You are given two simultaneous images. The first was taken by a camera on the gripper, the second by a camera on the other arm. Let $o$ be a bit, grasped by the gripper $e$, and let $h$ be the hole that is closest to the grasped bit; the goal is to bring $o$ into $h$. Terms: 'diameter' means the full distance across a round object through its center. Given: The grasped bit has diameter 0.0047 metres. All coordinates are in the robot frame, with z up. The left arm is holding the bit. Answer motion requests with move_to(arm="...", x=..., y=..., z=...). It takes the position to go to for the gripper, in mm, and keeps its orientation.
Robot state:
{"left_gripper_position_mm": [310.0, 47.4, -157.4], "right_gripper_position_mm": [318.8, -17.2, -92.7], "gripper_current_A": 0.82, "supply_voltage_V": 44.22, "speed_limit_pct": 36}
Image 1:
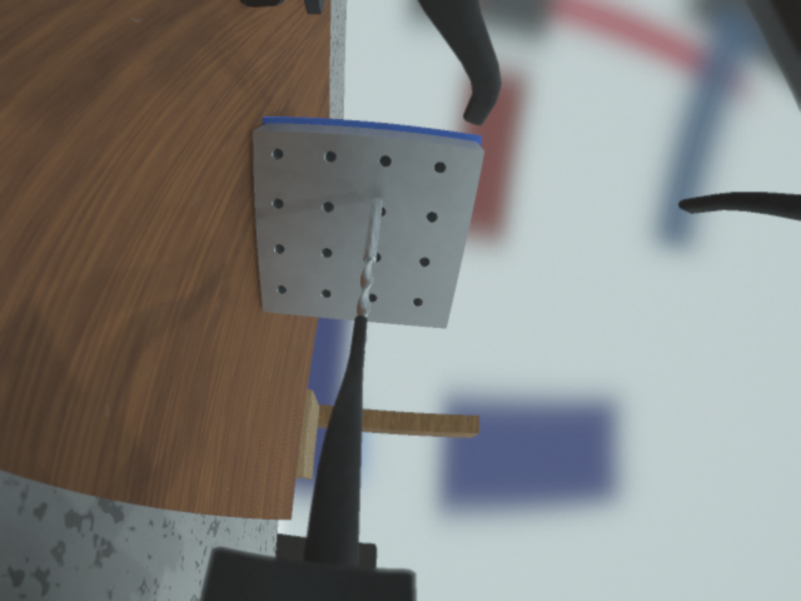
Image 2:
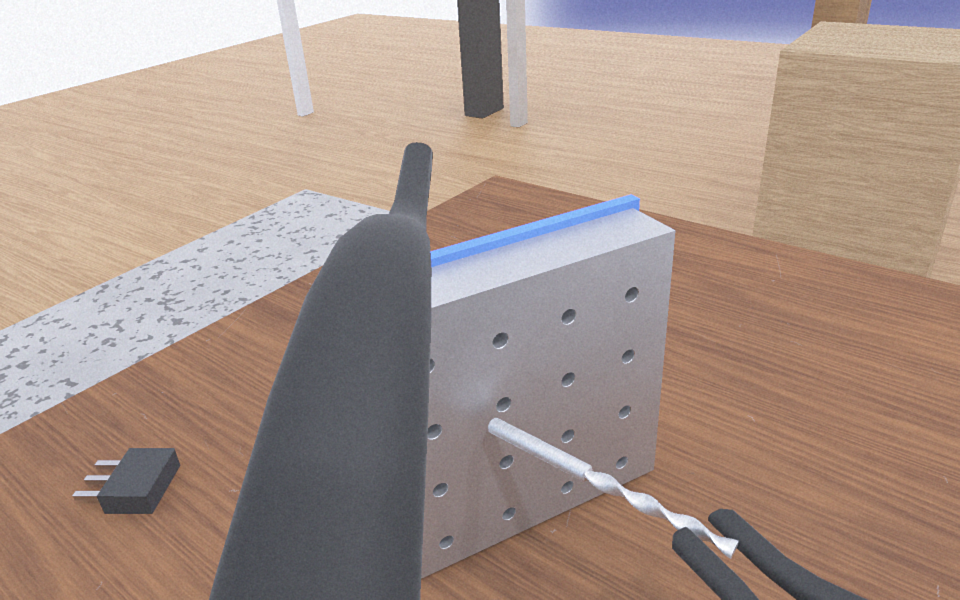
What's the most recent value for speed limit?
36%
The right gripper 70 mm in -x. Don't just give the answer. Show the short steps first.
Now at [318.8, -17.2, -92.7]
Move by [-70.0, 0.0, 0.0]
x: 318.8 - 70.0 = 248.8
y: -17.2 + 0.0 = -17.2
z: -92.7 + 0.0 = -92.7
Answer: move_to(arm="right", x=248.8, y=-17.2, z=-92.7)
